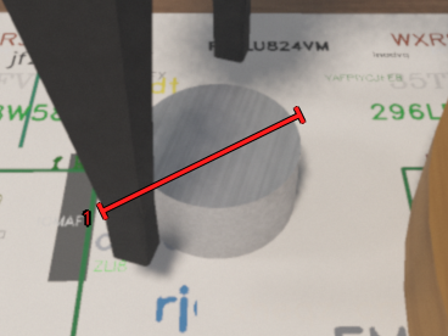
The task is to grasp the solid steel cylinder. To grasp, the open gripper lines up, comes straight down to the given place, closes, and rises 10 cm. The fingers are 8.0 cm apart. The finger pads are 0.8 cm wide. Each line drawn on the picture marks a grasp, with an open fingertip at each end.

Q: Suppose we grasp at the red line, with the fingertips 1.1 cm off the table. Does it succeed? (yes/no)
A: yes
